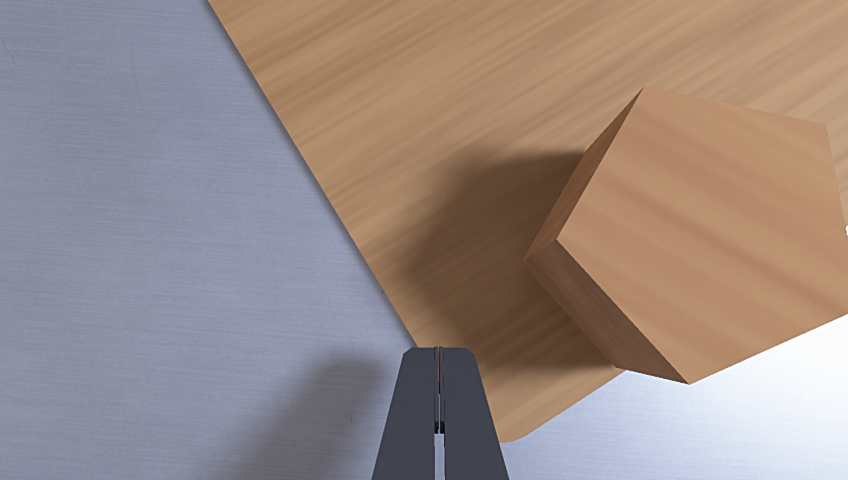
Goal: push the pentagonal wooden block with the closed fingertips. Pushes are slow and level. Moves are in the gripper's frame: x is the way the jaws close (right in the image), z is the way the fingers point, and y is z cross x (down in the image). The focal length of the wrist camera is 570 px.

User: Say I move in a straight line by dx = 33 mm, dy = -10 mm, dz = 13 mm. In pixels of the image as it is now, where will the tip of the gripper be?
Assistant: (601, 270)

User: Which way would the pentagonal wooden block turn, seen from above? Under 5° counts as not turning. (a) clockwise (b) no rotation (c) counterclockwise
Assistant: b

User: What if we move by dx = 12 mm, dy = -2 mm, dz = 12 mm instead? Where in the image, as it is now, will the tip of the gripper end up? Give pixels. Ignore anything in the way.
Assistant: (493, 301)

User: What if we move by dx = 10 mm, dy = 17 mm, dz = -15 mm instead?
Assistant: (488, 464)
